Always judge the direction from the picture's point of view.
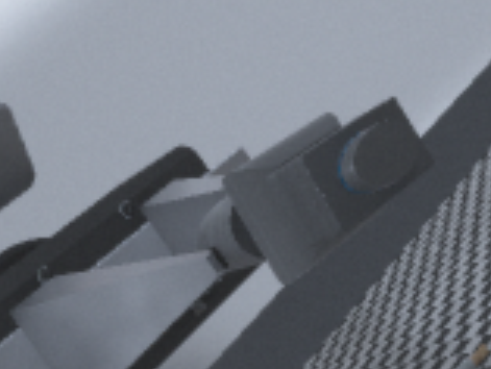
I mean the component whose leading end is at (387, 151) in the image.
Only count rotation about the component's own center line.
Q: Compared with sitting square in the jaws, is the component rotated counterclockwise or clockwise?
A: clockwise

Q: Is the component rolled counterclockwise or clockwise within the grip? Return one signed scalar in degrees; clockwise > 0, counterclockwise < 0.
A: +7
